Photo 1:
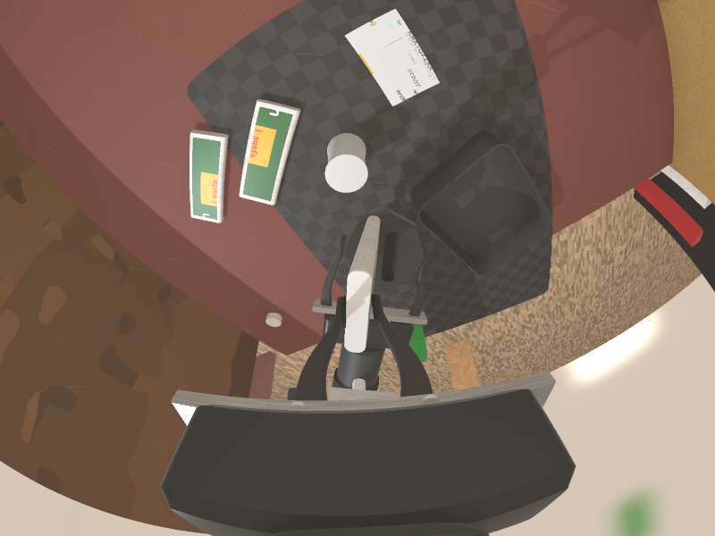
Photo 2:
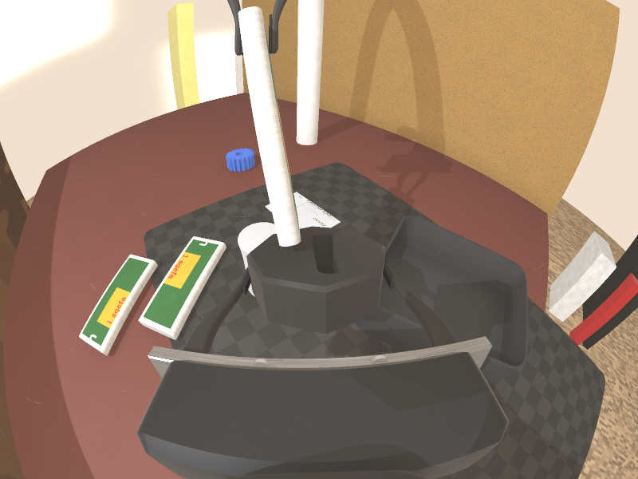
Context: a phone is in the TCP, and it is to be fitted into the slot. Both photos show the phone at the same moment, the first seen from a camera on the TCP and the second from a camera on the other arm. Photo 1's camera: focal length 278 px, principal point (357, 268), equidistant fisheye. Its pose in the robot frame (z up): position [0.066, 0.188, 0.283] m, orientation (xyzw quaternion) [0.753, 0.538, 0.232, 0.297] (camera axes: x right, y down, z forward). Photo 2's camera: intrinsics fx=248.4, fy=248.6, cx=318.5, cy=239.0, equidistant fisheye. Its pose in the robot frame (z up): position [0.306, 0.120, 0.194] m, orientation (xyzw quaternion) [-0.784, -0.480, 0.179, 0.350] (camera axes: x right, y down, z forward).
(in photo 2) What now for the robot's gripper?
Tilt the phone's tail end 7° to the right, pivoting on its leading end. Shift the phone 18.8 mm to the right and 14.8 mm nearer to the camera. Then slide it straight in.
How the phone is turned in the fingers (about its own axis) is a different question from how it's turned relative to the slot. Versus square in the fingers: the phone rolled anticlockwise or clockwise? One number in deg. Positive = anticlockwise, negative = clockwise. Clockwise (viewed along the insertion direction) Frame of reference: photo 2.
-6
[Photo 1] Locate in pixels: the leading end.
(372, 242)
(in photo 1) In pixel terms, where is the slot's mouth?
(390, 257)
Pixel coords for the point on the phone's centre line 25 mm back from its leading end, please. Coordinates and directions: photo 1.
(370, 251)
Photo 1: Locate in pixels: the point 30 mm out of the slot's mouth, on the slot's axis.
(395, 271)
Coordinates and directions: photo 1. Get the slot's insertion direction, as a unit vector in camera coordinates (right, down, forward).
[-0.02, -0.39, 0.92]
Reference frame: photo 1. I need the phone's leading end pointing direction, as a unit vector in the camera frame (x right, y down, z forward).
[0.11, -0.38, 0.92]
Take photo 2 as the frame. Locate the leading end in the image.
(289, 229)
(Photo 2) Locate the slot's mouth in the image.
(326, 250)
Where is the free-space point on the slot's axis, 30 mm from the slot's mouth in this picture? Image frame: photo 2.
(325, 192)
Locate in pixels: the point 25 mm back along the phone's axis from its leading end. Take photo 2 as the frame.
(281, 186)
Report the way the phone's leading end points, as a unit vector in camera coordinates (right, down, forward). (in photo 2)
[0.15, 0.91, 0.40]
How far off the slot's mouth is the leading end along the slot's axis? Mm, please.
6.7 mm
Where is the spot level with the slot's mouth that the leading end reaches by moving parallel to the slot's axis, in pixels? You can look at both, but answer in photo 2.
(290, 240)
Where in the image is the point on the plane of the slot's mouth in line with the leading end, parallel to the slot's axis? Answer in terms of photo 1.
(371, 239)
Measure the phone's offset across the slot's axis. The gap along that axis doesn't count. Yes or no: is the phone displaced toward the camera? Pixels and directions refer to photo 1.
Yes
